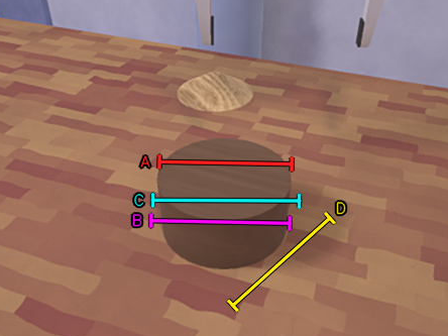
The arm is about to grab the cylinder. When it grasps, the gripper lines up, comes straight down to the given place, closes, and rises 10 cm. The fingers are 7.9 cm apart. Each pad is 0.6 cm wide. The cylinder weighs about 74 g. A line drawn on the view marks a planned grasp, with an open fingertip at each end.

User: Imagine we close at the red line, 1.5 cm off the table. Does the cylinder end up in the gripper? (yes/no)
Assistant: no
